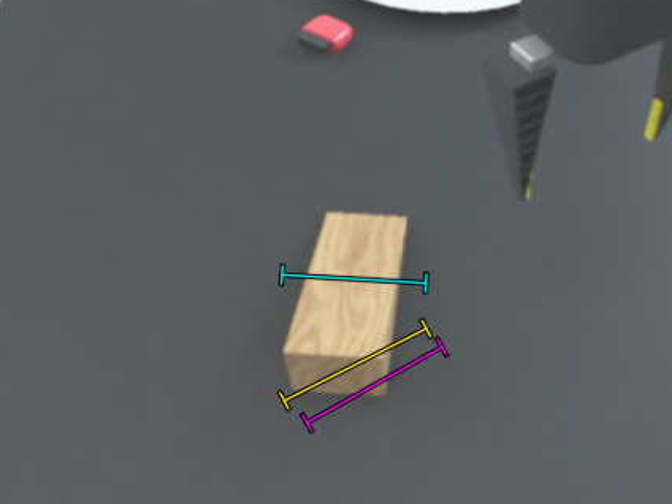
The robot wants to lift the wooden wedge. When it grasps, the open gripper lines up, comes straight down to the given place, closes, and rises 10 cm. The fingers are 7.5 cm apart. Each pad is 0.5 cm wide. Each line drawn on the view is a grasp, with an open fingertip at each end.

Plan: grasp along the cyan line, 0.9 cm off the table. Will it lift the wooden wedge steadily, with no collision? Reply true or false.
true
